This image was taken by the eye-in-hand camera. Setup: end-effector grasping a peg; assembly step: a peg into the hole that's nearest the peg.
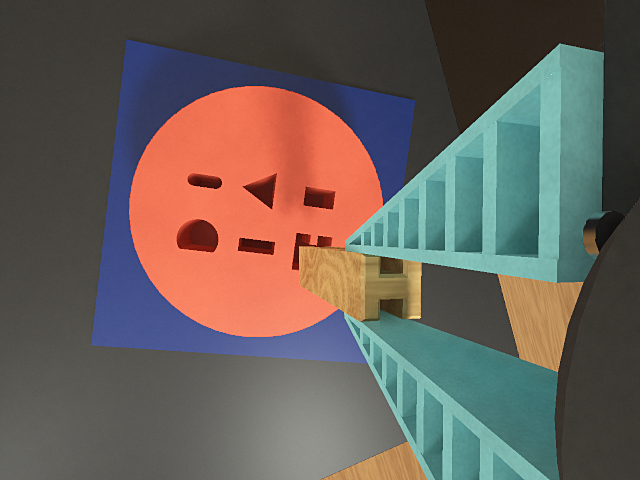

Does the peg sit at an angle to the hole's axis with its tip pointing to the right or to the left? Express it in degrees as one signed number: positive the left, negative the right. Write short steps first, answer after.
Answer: Tip at (317, 265)
50 mm back along its center line: (344, 273)
If it were straight, that would be at (334, 278)
The difference has a component of 10.7 px to the right
At about 2.05 px/mm, that's 10.7 / 2.05 = 5.2 mm
Its rear end leans asin(5.2 / 50) = 6° that way, so its tip points to the left
Answer: 6
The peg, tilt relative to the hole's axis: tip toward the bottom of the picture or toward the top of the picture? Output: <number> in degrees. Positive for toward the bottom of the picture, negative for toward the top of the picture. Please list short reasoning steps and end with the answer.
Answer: Tip at (317, 265)
50 mm back along its center line: (344, 273)
If it were straight, that would be at (334, 278)
The difference has a component of 4.5 px toward the top of the picture
At about 2.08 px/mm, that's 4.5 / 2.08 = 2.2 mm
Its rear end leans asin(2.2 / 50) = 3° that way, so its tip points toward the bottom of the picture
Answer: 3
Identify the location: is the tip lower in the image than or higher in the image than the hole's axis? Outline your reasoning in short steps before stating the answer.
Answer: Tip at (317, 265), hole at (312, 253)
Gap along the axis ≈ 40.5 mm
Pushed straight in, it lands at (307, 258)
Its miss has a component of 5.3 px toward the bottom of the picture
Scale that way ≈ 1.37 px/mm
Offset = 5.3 / 1.37 = 3.9 mm
Answer: Lower
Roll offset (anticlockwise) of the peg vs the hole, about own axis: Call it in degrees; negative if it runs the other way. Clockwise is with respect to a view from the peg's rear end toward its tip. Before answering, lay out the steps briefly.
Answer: Across its tip, its midline runs from (316, 282) to (317, 248)
Matched to the hole, that would run from (315, 282) to (319, 248)
So it's rolled about 7° anticlockwise
Answer: 7
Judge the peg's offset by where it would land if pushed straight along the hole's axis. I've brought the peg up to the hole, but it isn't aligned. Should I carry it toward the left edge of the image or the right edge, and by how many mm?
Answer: The right edge, 3.2 mm
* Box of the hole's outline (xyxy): [292, 233, 332, 272]
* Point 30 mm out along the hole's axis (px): (319, 257)
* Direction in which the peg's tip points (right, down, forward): [-0.27, -0.01, 0.96]
